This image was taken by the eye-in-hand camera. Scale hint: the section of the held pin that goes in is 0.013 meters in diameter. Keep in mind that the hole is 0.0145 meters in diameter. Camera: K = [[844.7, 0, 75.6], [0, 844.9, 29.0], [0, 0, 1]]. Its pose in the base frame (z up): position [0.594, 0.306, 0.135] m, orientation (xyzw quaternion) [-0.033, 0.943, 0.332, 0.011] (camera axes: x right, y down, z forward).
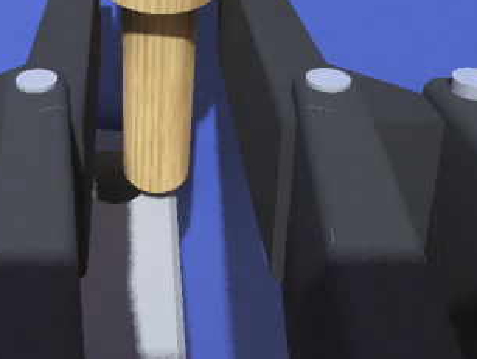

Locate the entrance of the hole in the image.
(112, 175)
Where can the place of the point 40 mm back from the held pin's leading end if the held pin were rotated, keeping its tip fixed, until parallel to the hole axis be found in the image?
(181, 15)
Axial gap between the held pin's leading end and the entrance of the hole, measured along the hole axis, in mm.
3.4 mm
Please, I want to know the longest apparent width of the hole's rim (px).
70 px
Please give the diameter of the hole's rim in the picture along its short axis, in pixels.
53 px
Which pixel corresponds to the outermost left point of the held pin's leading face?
(129, 168)
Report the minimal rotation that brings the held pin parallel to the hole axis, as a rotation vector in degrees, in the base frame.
[0, 0, -6]
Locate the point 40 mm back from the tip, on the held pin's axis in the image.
(159, 16)
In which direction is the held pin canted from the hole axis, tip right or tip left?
Right
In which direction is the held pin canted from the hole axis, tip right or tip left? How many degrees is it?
Right, 5.4°
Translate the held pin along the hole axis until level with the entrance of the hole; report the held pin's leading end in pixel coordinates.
(153, 182)
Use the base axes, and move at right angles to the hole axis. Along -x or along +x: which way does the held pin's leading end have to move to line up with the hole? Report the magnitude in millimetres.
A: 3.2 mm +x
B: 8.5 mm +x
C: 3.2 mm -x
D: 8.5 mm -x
B
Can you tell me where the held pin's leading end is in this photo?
(155, 171)
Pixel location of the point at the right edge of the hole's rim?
(147, 181)
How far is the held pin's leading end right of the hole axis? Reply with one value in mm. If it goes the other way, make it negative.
8.6
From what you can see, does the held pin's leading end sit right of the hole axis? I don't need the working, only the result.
Yes
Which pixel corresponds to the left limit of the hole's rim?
(78, 170)
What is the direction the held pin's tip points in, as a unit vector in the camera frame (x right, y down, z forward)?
[0.04, 0.78, 0.63]
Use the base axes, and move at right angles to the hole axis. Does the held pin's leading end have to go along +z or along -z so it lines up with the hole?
-z
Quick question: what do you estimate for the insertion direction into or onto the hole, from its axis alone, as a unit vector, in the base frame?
[0.00, 1.00, 0.00]
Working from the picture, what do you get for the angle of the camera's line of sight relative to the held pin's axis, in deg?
41.4°
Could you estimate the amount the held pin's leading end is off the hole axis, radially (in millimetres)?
8.6 mm
